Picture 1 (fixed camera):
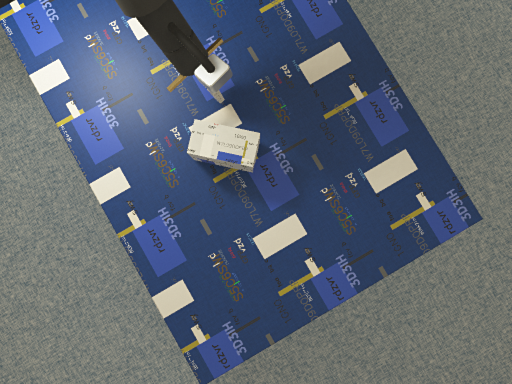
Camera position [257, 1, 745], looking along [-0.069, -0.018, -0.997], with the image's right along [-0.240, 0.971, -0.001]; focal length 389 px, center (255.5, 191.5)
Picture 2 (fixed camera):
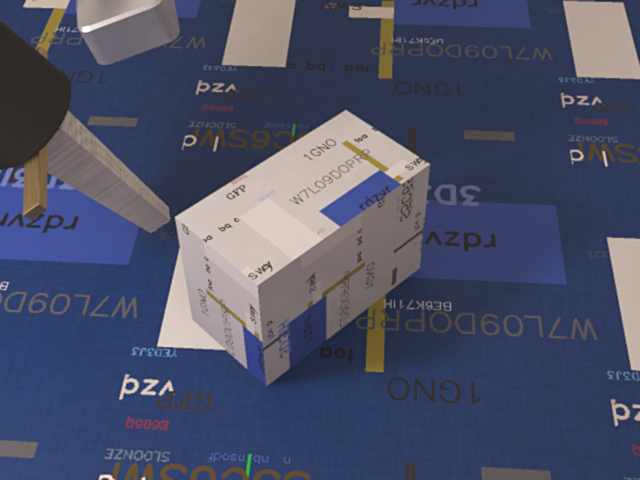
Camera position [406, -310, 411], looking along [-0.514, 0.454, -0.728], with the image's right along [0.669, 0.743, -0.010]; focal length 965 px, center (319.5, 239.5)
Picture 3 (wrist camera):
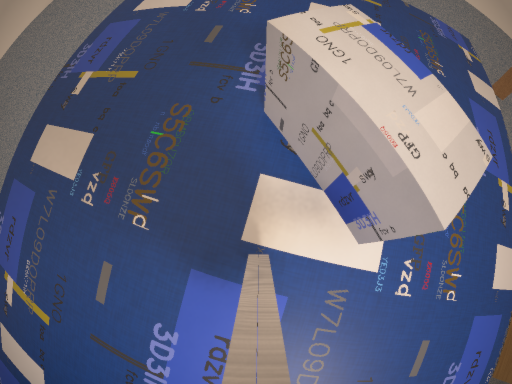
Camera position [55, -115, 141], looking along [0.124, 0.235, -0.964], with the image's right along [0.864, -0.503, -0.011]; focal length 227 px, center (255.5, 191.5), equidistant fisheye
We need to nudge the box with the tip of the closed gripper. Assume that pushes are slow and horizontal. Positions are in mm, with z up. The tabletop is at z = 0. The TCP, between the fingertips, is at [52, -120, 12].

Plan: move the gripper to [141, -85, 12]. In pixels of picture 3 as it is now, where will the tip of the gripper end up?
[347, 143]

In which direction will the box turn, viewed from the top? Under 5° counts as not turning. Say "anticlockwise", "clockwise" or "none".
none

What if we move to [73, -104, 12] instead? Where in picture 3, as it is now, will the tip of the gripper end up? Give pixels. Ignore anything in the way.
[277, 219]
